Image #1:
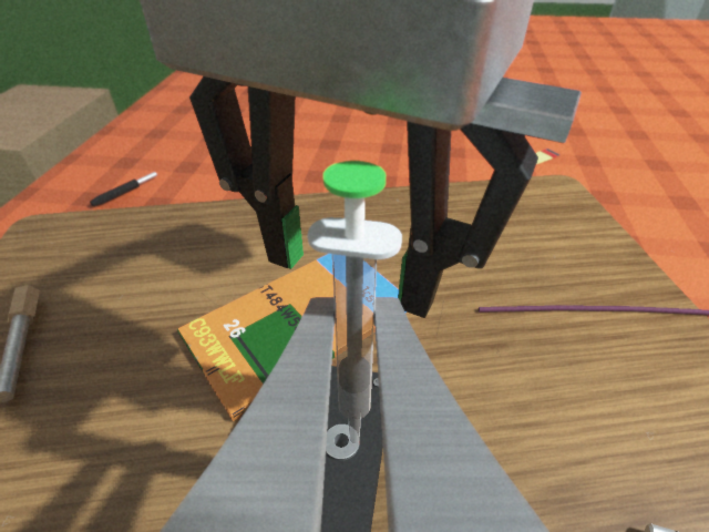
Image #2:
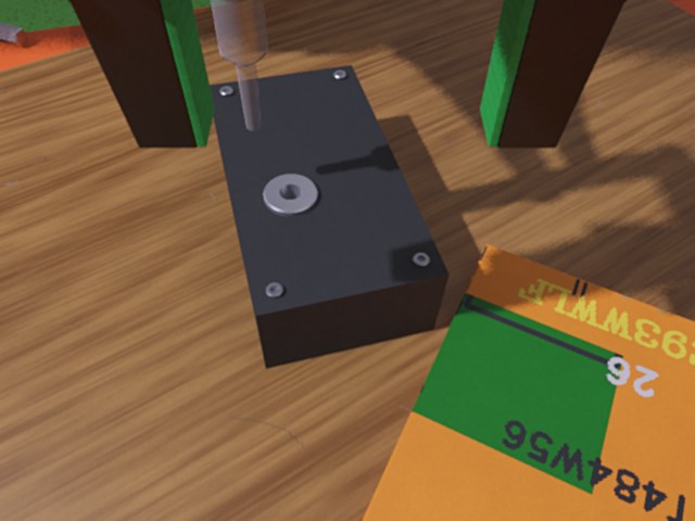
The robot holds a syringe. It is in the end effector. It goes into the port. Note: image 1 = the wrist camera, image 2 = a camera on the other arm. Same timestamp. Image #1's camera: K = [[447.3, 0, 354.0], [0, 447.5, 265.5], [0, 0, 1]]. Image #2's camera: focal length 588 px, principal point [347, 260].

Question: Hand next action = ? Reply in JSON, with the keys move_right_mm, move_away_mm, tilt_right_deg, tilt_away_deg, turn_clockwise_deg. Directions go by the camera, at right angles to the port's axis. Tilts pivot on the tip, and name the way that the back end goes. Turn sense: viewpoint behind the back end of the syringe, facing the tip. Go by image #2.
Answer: {"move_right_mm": 7.6, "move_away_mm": -6.3, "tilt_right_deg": 0, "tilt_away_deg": 1, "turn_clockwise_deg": 0}
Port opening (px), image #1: [341, 440]
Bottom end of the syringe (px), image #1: [354, 438]
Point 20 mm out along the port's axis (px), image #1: [339, 414]
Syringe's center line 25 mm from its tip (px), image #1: [354, 399]
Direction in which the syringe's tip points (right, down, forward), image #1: [0.00, 0.75, 0.66]
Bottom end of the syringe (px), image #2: [253, 125]
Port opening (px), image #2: [290, 191]
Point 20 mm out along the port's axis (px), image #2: [286, 134]
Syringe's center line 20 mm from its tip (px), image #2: [244, 56]
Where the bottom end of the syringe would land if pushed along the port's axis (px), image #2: [260, 177]
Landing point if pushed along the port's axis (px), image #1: [354, 461]
